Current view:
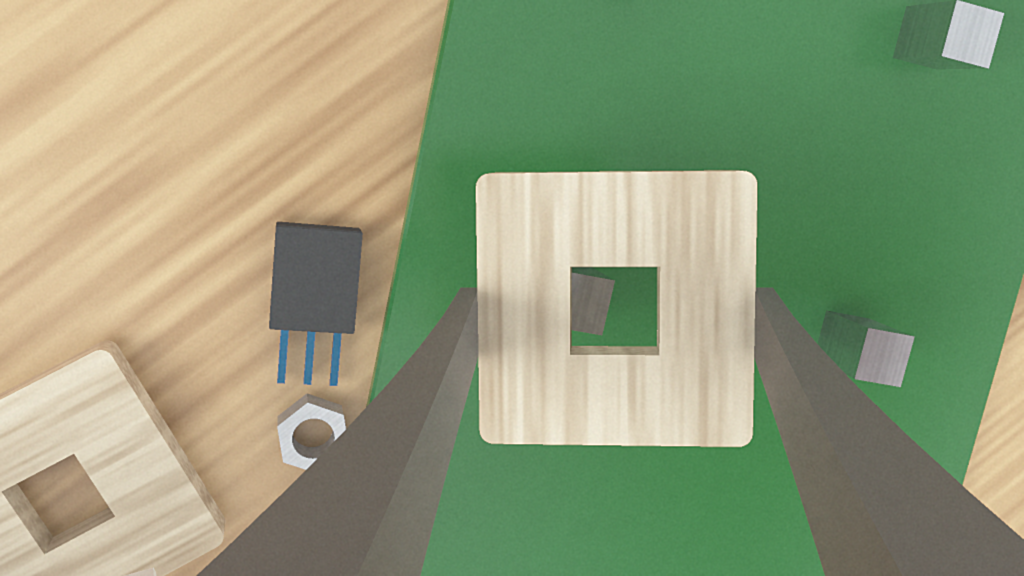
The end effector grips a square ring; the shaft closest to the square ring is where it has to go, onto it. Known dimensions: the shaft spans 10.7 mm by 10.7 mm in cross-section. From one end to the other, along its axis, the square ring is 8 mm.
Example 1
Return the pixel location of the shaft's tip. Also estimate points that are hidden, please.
[581, 303]
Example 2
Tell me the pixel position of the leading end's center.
[614, 304]
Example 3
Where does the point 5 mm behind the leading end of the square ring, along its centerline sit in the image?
[614, 308]
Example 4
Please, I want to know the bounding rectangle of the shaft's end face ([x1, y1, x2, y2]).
[548, 270, 614, 335]
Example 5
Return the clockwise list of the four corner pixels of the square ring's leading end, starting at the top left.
[481, 172], [750, 170], [745, 434], [485, 431]
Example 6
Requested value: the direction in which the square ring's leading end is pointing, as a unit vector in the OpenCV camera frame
[0.09, -0.13, 0.99]
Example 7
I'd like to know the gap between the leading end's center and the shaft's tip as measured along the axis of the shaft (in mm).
17.6 mm
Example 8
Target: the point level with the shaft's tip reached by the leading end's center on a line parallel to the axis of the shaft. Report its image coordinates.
[585, 284]
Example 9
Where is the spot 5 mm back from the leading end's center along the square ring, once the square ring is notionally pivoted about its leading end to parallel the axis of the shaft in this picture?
[623, 310]
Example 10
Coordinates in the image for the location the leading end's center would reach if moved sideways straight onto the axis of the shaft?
[610, 324]
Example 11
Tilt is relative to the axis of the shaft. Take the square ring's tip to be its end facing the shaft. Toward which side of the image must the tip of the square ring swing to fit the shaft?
Left
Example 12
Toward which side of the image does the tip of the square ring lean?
Right
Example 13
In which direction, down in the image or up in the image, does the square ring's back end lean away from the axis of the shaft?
Up
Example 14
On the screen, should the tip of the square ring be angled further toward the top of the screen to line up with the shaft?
Yes
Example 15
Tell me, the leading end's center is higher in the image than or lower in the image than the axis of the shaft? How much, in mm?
Higher, 3.5 mm
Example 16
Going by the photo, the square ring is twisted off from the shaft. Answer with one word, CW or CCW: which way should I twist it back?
CW
